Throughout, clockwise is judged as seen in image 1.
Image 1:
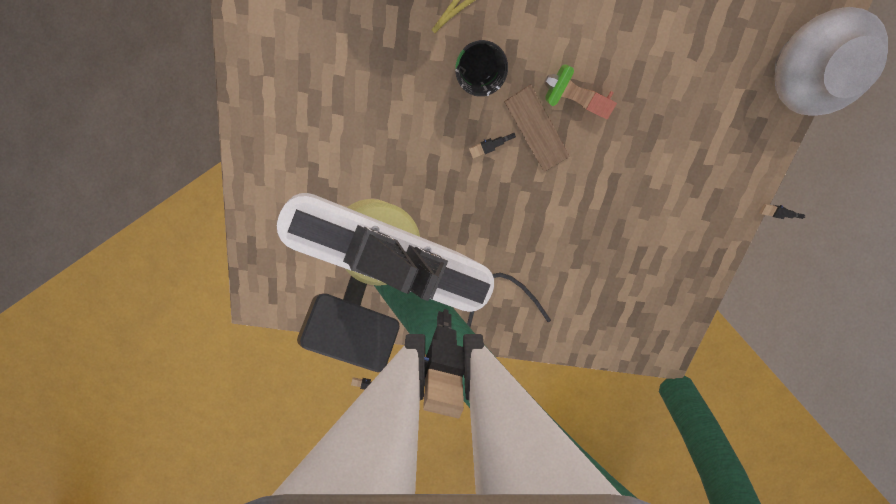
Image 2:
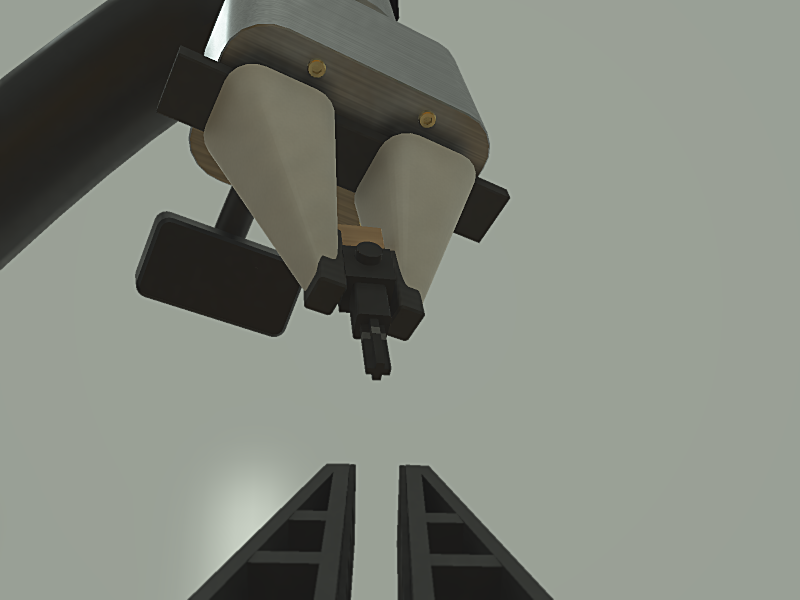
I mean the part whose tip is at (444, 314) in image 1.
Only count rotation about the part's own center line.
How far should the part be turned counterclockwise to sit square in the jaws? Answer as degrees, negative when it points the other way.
17.4

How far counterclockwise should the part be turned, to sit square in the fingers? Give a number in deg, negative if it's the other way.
17.4

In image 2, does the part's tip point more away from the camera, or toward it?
Toward
